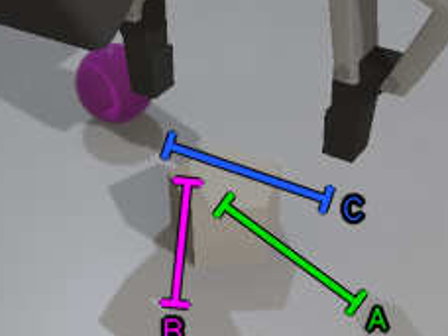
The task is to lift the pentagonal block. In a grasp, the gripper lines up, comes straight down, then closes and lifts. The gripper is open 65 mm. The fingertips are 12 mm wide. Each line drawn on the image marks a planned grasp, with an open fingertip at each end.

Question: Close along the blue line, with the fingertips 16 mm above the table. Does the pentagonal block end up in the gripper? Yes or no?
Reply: Yes
